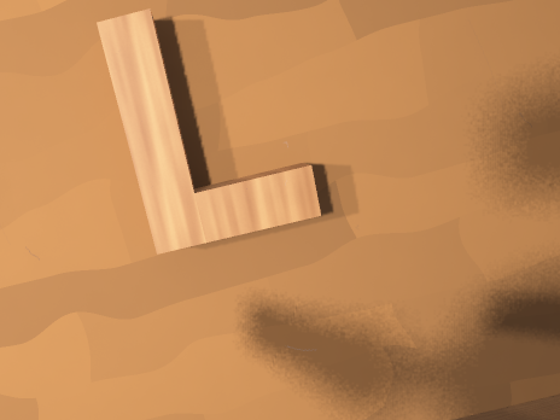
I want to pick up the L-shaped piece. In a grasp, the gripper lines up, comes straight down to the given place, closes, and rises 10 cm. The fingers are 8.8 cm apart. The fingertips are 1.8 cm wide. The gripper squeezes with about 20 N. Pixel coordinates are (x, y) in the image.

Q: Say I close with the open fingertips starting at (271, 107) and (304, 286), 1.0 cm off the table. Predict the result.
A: It's held firmly, and lifts cleanly.
